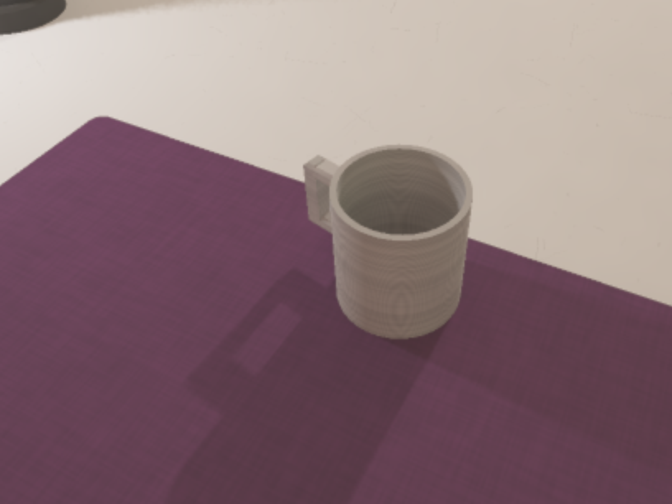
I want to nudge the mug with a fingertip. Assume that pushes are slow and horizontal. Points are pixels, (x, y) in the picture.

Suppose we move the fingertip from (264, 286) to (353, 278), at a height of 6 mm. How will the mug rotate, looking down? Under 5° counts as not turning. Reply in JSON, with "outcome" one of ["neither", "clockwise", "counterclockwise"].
{"outcome": "neither"}
